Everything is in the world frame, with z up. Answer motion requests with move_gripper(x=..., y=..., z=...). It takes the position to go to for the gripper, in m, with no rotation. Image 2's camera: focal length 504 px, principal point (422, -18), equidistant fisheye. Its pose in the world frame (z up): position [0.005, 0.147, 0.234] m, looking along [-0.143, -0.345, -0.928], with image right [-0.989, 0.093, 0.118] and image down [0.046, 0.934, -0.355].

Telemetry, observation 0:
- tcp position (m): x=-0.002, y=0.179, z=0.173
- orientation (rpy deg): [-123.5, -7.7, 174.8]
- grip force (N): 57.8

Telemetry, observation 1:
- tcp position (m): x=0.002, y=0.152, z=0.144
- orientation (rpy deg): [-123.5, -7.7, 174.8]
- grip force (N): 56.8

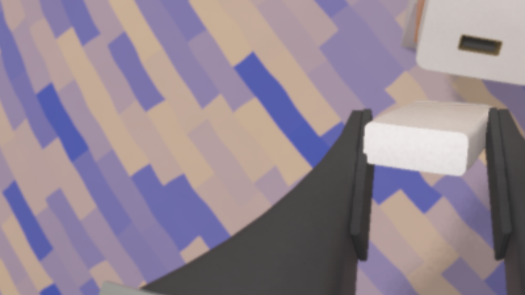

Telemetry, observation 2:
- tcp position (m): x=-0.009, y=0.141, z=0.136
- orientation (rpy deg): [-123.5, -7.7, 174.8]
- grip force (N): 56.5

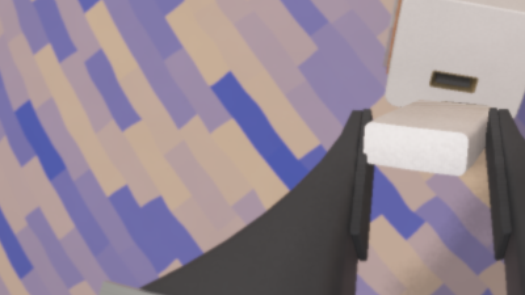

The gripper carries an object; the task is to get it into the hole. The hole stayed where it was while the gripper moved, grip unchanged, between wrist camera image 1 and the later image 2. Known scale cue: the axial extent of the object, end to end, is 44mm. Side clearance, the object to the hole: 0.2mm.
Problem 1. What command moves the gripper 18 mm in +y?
move_gripper(x=-0.009, y=0.159, z=0.136)

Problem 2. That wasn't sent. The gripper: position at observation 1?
x=0.002, y=0.152, z=0.144

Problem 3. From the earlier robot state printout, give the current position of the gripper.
x=-0.009, y=0.141, z=0.136
